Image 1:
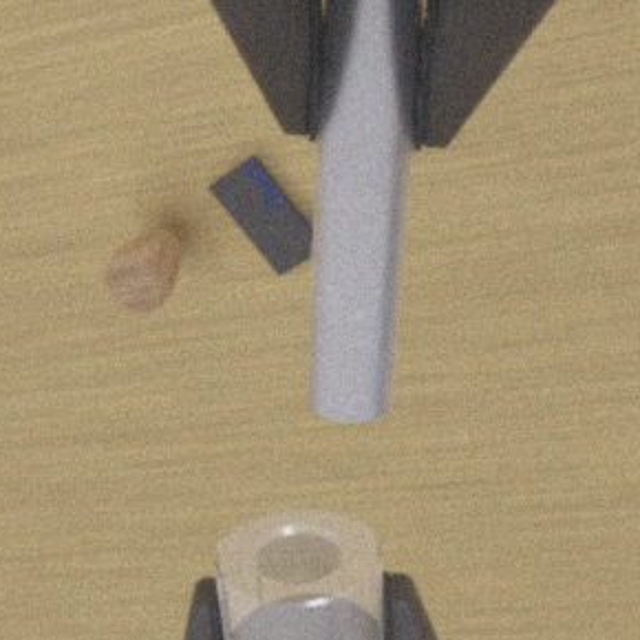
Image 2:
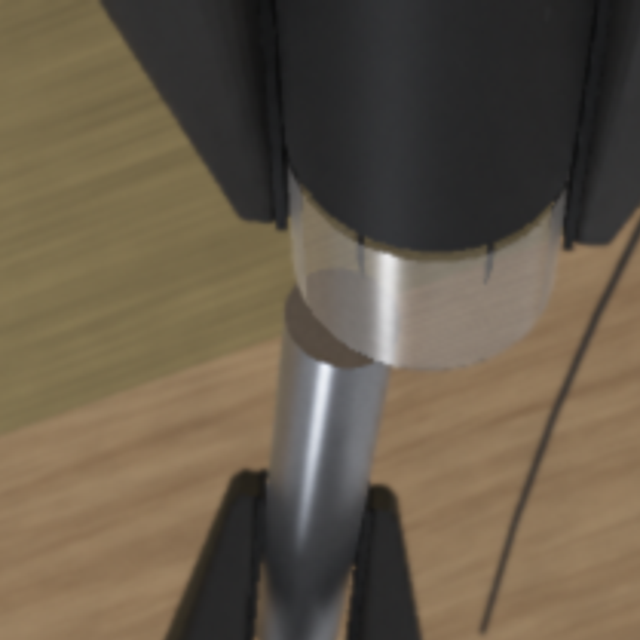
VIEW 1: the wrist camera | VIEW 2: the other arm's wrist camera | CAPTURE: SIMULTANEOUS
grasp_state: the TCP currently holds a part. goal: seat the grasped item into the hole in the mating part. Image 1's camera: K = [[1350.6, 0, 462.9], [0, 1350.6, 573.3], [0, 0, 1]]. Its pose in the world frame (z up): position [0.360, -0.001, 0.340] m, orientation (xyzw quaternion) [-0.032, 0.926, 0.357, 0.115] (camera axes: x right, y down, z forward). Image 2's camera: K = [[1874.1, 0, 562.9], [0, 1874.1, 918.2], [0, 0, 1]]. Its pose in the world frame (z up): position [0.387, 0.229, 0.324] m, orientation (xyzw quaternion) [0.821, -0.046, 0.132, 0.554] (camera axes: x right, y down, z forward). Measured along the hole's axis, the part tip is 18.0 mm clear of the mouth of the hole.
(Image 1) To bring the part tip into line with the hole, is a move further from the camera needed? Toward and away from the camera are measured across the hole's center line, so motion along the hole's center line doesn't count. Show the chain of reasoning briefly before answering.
Image 1: tip at [349, 400], hole at [298, 553]
Image 2: tip at [342, 317], hole at [425, 259]
Let g be the gap along the axis, d the offset away from image 1's camera, and s the offset to the right in image 1
s ≈ 7.7 mm
In image 1 it looks 18.0 mm out along the axis: 0.81 g + 0.59 d - 0.02 s = 18.0
In image 2 it looks 5.4 mm out along the axis: 0.6 g - 0.8 d - 0.07 s = 5.4
Solving: g = 18.0 mm, d = 6.1 mm
So: No
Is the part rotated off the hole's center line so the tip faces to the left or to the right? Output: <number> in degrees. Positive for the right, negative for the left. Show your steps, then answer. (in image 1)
Tip at [349, 400]
30 mm back along its center line: [364, 158]
If it were straight, that would be at [335, 157]
The difference has a component of 28.9 px to the right
At about 9.24 px/mm, that's 28.9 / 9.24 = 3.1 mm
Its back end leans asin(3.1 / 30) = 6° that way, so its tip points to the left
So: -6
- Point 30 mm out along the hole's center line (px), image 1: [278, 337]
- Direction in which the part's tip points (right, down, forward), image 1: [-0.10, 0.80, 0.59]
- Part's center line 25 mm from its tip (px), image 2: [321, 462]
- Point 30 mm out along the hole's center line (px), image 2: [417, 459]
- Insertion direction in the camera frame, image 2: [0.09, -0.30, -0.95]
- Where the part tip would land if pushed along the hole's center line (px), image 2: [338, 183]
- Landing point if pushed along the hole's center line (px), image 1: [356, 521]
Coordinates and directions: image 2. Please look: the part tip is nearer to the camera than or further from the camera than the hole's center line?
Further
